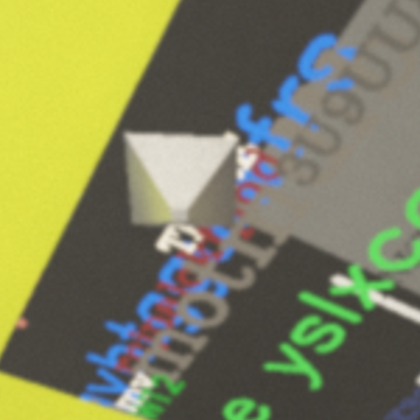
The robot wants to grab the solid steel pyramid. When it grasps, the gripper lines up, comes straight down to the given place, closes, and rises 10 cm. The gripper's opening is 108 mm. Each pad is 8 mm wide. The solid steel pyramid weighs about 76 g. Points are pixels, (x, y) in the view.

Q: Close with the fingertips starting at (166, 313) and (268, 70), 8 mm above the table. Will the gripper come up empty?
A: Yes.
